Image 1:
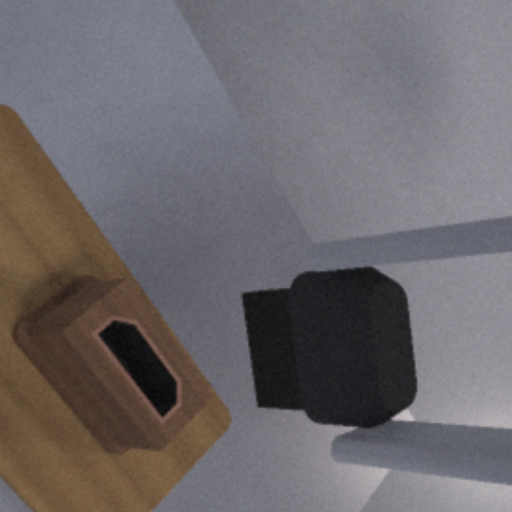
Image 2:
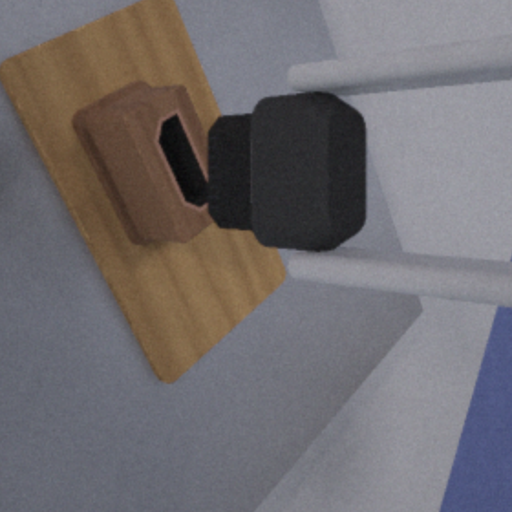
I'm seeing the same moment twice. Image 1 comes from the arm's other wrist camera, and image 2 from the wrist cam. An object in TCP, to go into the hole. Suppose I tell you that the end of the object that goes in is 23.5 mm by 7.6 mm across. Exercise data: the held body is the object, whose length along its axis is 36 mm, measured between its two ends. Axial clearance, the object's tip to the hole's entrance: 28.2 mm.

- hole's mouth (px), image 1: [143, 365]
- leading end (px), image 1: [263, 347]
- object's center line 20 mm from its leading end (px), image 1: [331, 347]
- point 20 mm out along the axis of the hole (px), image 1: [195, 364]
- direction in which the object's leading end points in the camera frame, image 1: [-0.75, 0.01, 0.66]
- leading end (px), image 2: [221, 172]
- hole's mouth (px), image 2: [184, 164]
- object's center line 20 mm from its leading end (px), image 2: [286, 171]
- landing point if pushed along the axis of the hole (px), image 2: [144, 170]
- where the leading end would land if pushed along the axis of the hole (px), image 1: [186, 350]
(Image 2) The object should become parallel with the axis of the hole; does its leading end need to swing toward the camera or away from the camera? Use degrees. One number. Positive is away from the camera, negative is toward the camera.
-1
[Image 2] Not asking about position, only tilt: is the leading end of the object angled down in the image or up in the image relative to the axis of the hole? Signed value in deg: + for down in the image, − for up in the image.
1
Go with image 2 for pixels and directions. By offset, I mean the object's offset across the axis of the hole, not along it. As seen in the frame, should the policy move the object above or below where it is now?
Above
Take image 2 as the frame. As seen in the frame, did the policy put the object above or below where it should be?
Below
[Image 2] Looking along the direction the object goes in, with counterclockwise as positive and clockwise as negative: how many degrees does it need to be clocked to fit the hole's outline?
29°
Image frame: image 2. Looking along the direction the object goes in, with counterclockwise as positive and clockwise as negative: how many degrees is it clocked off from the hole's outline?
-29°
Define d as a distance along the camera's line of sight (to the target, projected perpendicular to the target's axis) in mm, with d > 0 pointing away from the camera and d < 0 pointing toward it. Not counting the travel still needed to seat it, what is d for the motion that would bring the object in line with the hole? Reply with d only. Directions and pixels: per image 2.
11.2
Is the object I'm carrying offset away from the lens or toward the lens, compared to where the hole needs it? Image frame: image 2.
It's offset toward the lens.
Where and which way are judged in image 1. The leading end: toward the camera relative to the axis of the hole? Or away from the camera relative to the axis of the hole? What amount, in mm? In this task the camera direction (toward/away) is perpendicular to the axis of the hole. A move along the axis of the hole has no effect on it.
10.9 mm away
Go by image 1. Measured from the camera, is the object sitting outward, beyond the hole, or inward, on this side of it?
Outward
